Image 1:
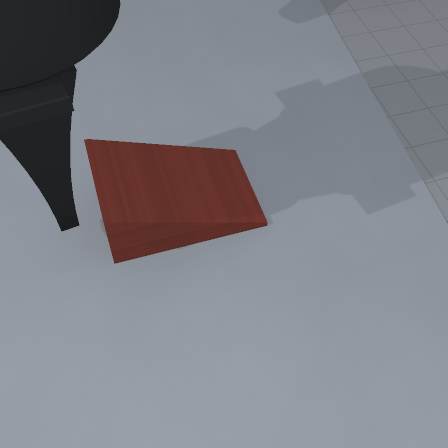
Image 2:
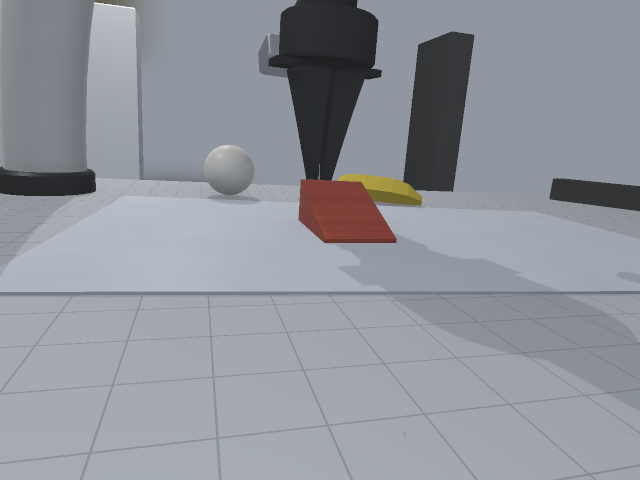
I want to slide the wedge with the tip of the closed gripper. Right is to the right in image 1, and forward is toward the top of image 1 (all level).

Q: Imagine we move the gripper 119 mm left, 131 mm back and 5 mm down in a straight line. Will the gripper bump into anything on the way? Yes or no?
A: Yes
